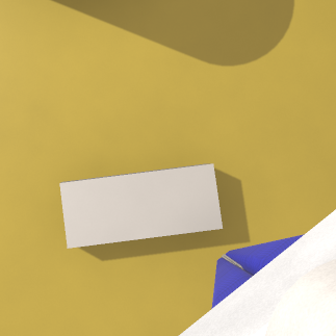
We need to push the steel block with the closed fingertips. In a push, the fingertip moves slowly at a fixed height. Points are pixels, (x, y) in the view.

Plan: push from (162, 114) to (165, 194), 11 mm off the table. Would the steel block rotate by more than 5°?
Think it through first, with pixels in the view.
In the view, it goes mostly down.
The center of mass is at (139, 204).
The push's line passes right of the center of mass.
Pushing down, right of the center of mass, turns it clockwise.
Answer: Yes
